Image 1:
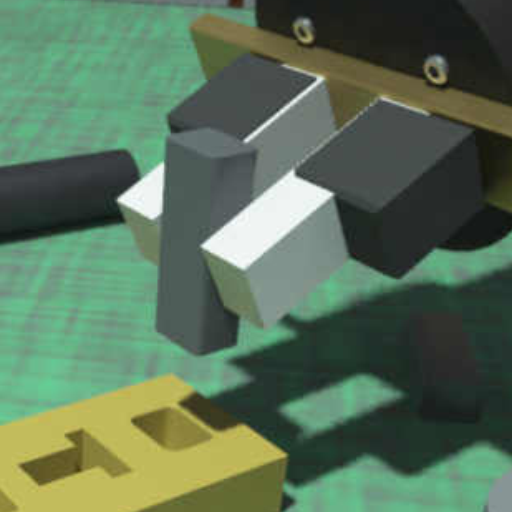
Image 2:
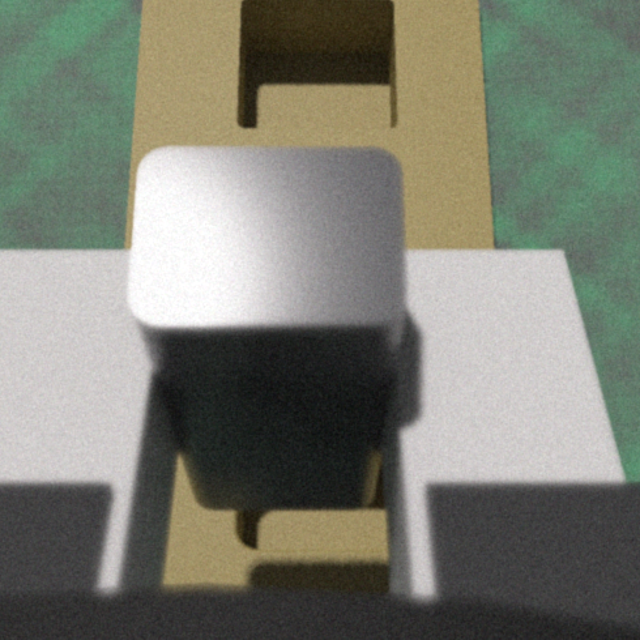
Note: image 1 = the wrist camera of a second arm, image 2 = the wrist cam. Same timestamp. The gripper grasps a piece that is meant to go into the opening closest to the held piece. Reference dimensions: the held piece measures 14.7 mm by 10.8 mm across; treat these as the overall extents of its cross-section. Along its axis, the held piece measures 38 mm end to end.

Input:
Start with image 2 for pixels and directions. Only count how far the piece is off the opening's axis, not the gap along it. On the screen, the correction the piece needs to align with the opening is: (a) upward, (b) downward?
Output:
(a) upward
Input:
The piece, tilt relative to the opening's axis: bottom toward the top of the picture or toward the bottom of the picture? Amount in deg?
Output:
Down, 0.4 degrees
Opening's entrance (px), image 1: [171, 427]
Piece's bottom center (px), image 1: [195, 336]
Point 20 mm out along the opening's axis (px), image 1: [178, 341]
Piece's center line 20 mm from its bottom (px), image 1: [203, 238]
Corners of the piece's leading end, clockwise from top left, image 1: [151, 328], [194, 315], [240, 344], [196, 358]
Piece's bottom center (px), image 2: [284, 445]
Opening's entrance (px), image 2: [316, 489]
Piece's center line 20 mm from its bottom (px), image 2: [277, 354]
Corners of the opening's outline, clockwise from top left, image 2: [238, 432], [394, 432], [397, 549], [235, 549]
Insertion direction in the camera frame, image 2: [0.00, 0.41, 0.91]
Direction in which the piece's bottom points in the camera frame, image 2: [0.00, 0.42, 0.91]
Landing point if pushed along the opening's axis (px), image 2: [289, 511]
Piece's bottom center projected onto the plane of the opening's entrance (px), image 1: [187, 430]
